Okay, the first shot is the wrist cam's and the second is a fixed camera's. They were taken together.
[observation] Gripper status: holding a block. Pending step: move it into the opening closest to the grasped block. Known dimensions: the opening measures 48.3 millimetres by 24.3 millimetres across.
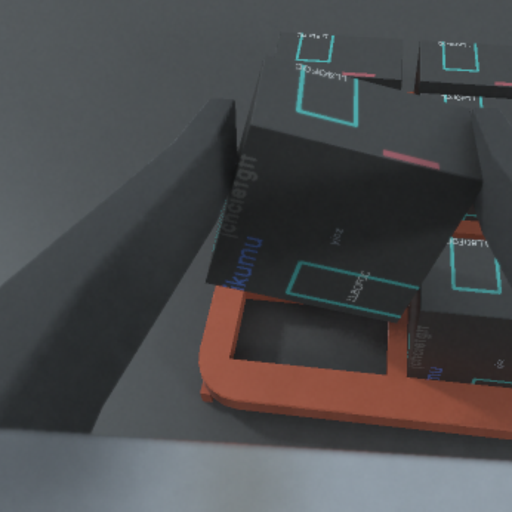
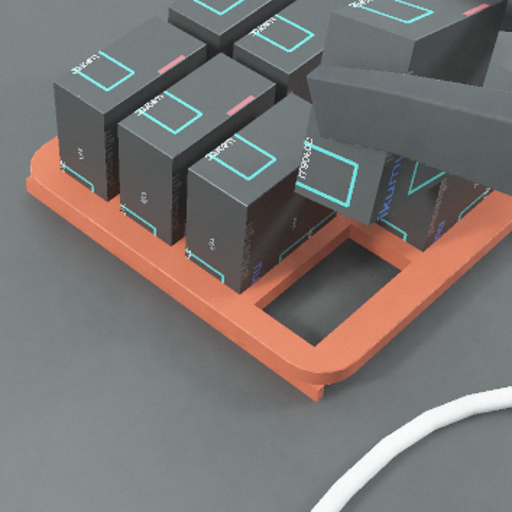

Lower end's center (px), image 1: (305, 264)
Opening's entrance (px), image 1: (312, 329)
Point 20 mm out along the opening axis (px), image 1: (310, 296)
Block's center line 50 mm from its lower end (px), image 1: (368, 119)
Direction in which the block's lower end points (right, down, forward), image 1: [-0.27, 0.75, 0.61]
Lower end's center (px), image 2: (377, 182)
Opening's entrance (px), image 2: (333, 283)
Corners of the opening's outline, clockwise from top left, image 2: (253, 304), (351, 224), (412, 261), (314, 347)
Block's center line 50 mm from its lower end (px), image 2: (421, 9)
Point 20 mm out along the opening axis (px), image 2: (341, 239)
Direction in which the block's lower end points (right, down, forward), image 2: [-0.06, 0.81, 0.58]
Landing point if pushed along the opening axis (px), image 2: (354, 296)
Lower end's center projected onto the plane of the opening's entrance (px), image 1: (309, 353)
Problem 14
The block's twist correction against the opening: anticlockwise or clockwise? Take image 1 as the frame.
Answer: The twist correction is clockwise.
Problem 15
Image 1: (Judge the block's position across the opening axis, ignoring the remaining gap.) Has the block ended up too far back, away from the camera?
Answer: No
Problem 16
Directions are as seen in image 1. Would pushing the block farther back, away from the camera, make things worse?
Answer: No
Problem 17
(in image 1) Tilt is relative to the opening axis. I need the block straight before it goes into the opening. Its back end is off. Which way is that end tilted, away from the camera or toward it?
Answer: Away from the camera.
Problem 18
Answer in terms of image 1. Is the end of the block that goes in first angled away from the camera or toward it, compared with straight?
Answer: toward
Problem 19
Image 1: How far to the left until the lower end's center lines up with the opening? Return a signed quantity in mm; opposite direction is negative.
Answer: -1.1
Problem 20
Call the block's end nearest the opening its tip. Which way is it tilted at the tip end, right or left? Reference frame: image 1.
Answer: left
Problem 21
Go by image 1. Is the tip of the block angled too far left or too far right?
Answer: Too far left
